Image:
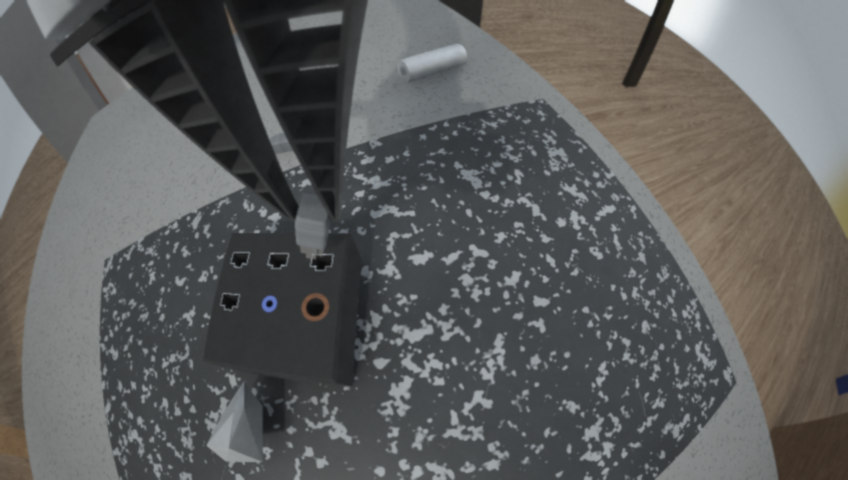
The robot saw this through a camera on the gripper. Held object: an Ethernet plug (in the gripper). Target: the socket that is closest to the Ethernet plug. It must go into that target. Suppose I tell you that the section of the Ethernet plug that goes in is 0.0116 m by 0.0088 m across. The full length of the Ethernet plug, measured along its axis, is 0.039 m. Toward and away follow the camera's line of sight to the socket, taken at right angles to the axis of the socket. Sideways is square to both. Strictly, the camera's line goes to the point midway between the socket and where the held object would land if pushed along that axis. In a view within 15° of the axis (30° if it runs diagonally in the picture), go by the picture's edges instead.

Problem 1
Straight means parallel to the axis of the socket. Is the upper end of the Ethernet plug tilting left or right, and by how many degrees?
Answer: Right, 15 degrees
